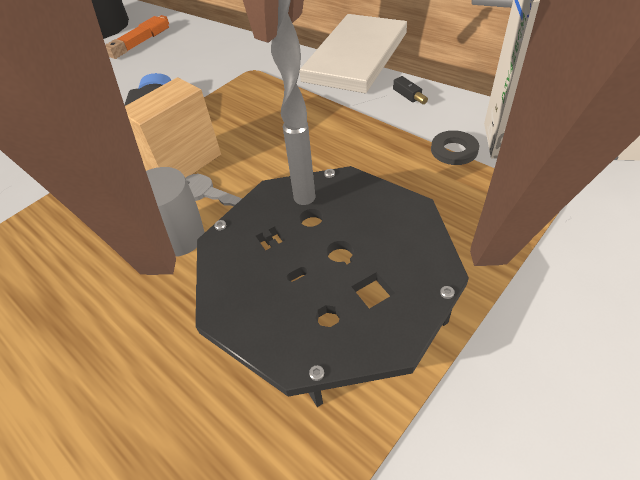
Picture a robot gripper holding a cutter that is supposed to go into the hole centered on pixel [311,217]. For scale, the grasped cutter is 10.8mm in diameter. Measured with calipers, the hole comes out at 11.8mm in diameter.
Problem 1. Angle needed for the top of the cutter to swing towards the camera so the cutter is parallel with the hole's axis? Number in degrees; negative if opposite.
-1.2
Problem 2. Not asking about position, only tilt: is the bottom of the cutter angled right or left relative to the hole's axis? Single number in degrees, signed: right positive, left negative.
-0.6
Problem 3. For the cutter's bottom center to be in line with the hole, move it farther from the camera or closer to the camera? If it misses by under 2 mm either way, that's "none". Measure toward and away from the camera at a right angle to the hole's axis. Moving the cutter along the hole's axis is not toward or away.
closer
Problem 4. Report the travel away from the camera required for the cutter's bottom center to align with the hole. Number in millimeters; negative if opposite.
-10
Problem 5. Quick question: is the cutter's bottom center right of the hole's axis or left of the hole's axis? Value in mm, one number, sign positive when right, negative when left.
-2
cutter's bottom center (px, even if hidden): (304, 198)
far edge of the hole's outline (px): (309, 209)
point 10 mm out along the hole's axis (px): (309, 203)
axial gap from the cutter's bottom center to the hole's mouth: 3 mm
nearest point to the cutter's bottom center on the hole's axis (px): (310, 212)
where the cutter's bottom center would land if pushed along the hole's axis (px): (305, 203)
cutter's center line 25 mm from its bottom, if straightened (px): (299, 159)
